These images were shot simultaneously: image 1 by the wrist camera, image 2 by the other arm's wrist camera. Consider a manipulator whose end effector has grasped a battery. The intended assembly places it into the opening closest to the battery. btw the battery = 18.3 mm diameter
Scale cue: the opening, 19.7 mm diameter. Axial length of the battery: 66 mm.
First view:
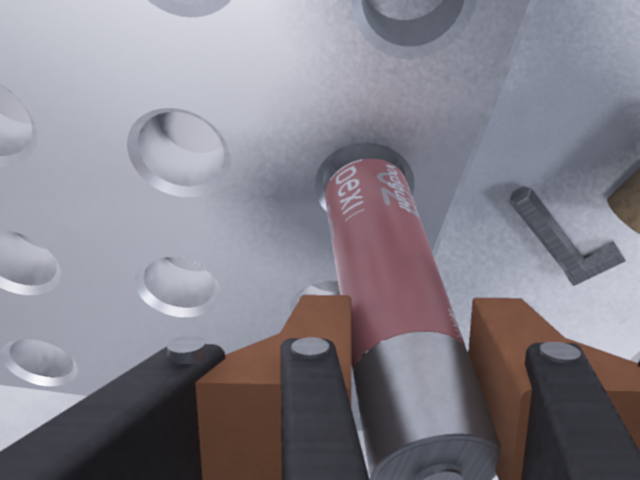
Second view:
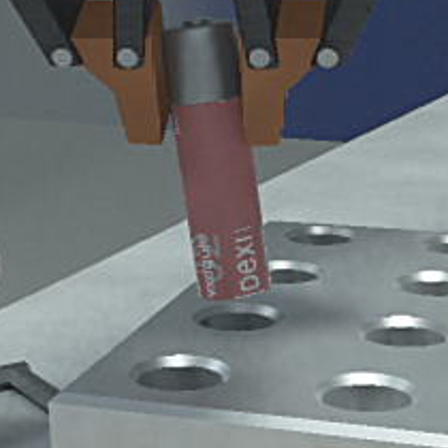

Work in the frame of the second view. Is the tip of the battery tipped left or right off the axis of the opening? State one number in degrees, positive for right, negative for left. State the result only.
8
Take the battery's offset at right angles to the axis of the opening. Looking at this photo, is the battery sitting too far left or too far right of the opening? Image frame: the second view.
It's sitting too far left.
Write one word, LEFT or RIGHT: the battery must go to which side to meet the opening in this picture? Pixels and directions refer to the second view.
RIGHT
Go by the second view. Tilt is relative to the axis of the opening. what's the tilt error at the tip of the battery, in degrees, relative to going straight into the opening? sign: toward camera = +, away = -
+2°
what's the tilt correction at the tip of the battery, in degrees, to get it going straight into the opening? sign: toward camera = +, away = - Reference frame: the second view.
-2°
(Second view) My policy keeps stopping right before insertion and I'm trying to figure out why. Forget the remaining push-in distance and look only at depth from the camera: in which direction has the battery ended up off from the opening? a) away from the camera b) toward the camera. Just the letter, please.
b
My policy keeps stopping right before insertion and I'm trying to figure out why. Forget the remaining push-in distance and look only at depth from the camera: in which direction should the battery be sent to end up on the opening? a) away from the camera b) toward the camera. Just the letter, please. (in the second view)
a
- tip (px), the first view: [366, 193]
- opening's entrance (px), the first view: [364, 186]
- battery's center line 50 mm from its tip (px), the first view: [414, 381]
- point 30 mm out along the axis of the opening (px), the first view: [366, 273]
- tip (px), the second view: [235, 290]
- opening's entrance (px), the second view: [237, 316]
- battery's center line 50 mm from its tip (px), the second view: [205, 89]
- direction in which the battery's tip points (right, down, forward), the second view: [0.15, 0.93, 0.34]
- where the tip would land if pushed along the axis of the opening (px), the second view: [235, 321]
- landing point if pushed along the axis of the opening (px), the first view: [365, 173]
